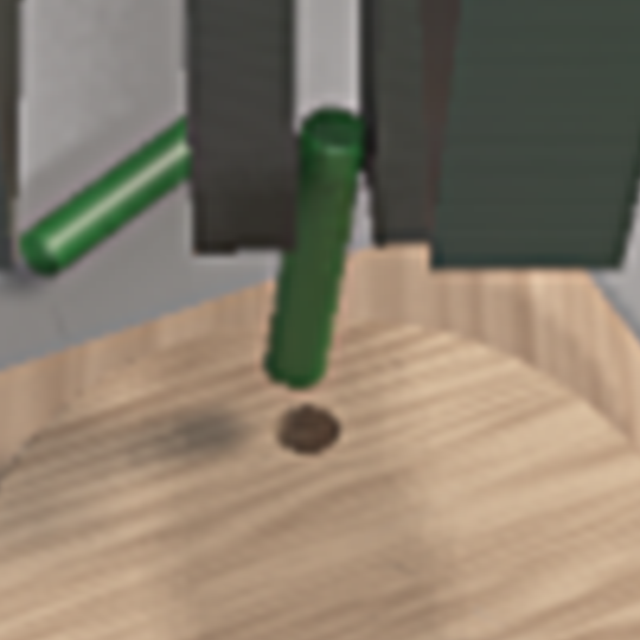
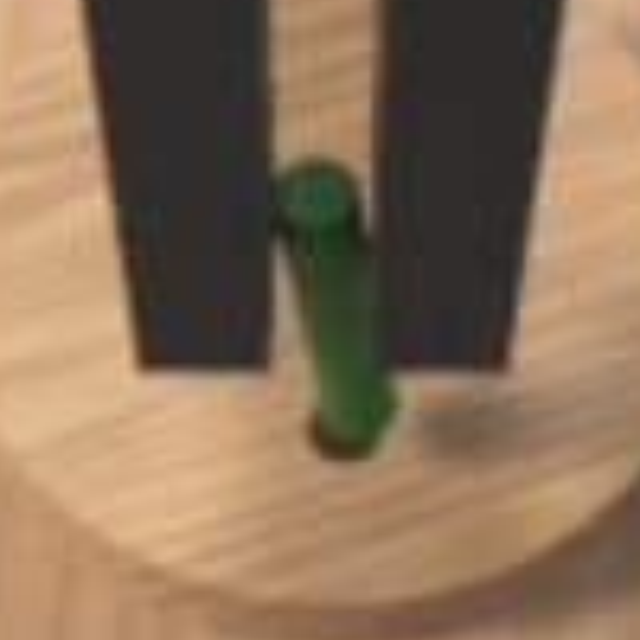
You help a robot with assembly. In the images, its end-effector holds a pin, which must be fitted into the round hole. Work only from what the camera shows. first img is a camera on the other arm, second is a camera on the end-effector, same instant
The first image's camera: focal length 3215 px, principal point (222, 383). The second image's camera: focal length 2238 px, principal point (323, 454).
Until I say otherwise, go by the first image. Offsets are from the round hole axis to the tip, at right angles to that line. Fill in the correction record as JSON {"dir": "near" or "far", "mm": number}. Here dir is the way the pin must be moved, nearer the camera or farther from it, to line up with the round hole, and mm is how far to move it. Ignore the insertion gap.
{"dir": "near", "mm": 1.5}

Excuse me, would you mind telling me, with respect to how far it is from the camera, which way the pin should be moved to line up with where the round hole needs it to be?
Nearer the camera

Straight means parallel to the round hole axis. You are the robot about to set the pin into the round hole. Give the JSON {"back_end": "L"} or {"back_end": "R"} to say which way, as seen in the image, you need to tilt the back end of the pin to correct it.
{"back_end": "L"}

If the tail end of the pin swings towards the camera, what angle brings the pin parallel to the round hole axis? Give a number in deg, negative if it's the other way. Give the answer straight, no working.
0

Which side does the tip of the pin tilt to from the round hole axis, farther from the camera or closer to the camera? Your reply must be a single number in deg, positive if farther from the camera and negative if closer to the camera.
0
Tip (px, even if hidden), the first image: (294, 369)
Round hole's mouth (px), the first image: (306, 429)
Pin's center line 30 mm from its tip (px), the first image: (333, 138)
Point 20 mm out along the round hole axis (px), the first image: (308, 284)
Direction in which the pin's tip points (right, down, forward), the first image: [-0.10, 0.68, 0.72]
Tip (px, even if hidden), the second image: (360, 407)
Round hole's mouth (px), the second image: (345, 429)
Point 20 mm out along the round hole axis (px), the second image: (348, 308)
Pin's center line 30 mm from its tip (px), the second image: (316, 204)
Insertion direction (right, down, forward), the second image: [0.00, 0.44, 0.90]
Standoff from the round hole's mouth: 6.9 mm
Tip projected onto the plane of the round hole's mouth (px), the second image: (359, 446)
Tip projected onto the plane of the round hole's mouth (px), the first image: (294, 418)

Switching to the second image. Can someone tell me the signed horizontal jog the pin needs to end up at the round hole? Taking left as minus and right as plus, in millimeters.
-1.2 mm

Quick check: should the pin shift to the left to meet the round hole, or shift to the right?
It should shift to the left.

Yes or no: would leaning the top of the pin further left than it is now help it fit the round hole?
no

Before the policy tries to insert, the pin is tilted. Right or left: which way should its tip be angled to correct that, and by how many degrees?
Left, 7 degrees
